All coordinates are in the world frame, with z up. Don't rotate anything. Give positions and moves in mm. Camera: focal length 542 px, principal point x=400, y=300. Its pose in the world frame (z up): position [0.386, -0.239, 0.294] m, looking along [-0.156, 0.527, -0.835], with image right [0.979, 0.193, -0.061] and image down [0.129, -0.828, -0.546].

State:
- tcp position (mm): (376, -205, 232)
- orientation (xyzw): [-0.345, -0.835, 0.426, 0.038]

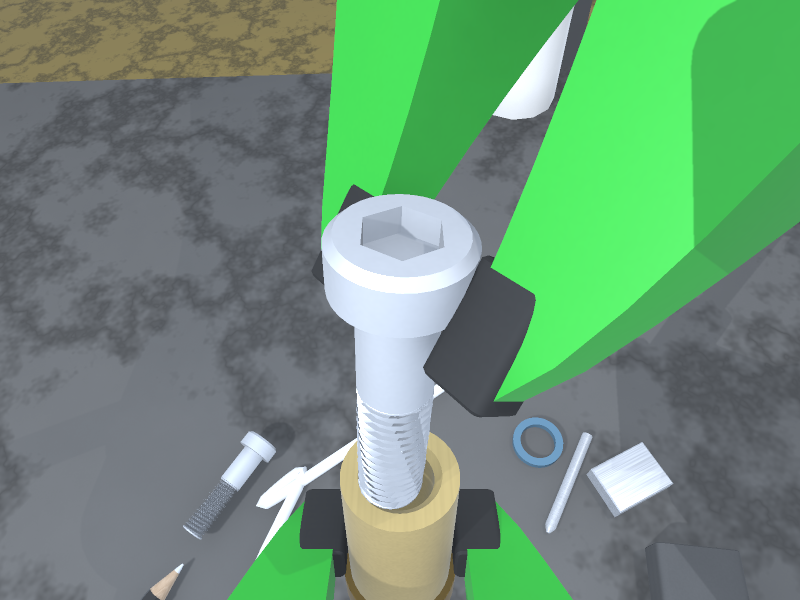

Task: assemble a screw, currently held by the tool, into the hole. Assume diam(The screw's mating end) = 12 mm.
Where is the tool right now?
(376, -205, 232)
